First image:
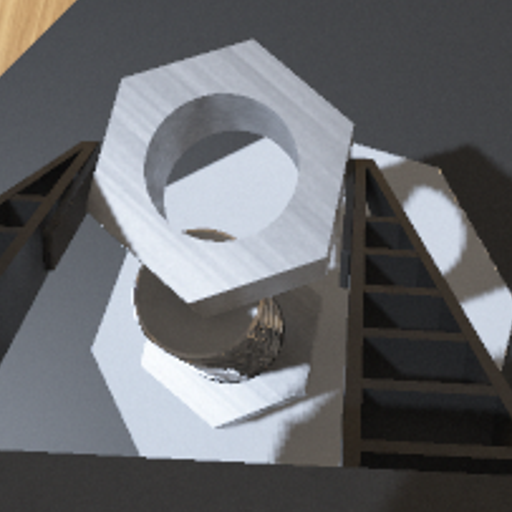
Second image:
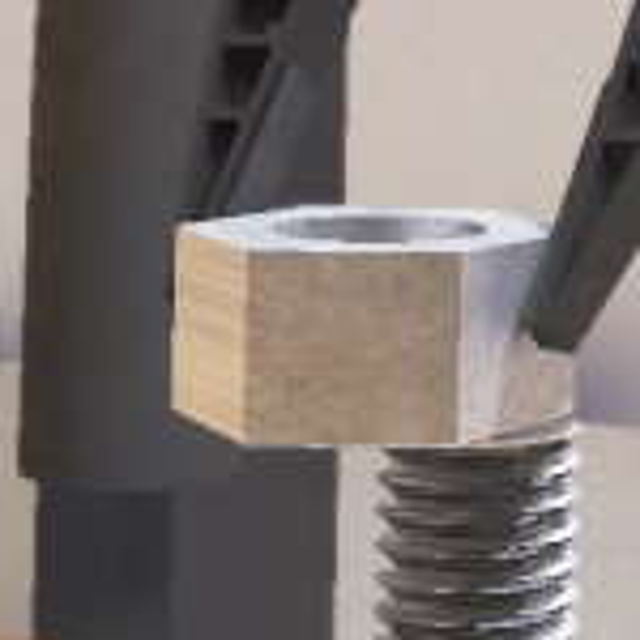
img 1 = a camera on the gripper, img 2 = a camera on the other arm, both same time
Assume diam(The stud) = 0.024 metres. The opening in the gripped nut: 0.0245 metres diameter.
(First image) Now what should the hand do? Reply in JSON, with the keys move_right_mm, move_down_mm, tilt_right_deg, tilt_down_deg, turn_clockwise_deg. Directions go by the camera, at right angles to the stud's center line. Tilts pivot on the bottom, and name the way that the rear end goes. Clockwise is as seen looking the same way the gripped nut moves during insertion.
{"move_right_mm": -5.6, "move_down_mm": 16.7, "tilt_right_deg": 0, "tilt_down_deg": 0, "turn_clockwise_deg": 0}
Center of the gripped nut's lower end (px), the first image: (233, 196)
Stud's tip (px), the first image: (199, 291)
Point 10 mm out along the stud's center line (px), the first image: (191, 283)
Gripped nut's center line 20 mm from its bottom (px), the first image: (222, 166)
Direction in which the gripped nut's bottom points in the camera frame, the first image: [-0.05, 0.29, 0.96]
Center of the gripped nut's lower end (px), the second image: (372, 412)
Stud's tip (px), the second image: (480, 415)
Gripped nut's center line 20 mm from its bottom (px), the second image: (377, 232)
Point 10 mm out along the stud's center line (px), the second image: (482, 329)
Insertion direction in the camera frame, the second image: [-0.02, 1.00, -0.03]
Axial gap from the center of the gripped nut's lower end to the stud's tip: 2.9 mm
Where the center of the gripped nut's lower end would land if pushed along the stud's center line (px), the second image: (372, 439)
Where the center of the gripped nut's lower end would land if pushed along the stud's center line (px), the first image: (235, 199)
